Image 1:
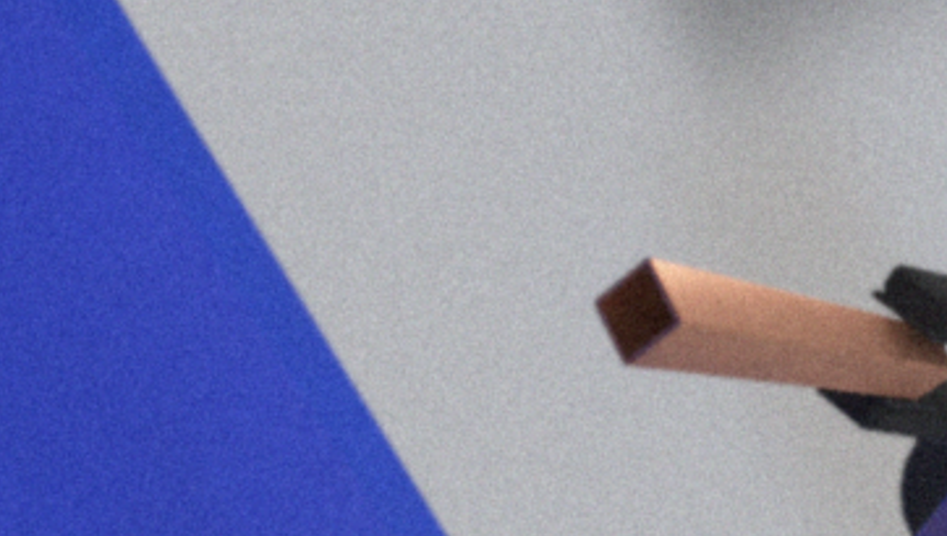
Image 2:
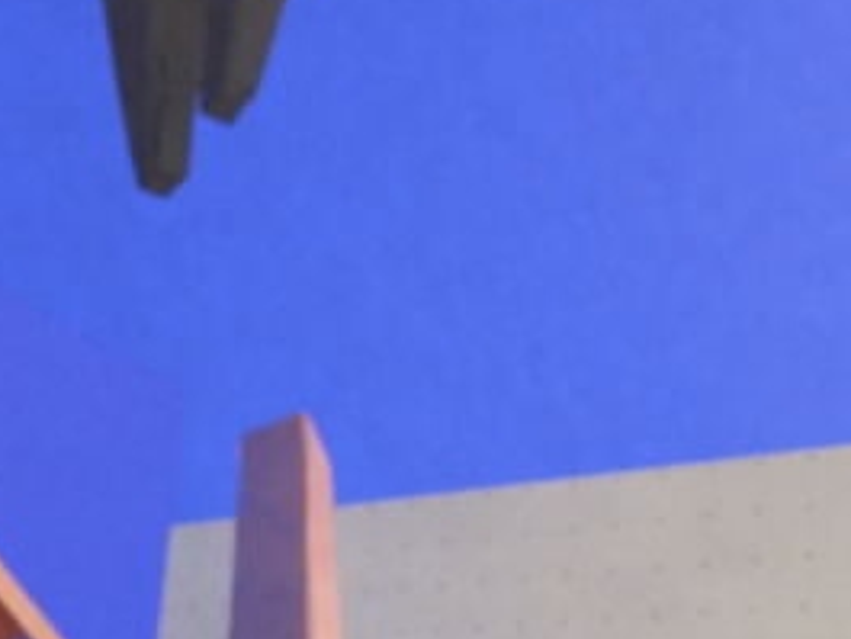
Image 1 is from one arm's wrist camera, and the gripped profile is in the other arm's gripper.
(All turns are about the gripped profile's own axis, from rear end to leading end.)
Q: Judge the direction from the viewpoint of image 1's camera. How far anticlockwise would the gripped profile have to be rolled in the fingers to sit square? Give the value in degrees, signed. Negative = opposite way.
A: 22
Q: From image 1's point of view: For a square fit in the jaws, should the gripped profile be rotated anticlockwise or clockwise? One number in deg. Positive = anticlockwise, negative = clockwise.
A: 22
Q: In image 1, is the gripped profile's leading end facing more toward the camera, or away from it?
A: toward
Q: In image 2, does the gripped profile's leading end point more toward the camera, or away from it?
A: away
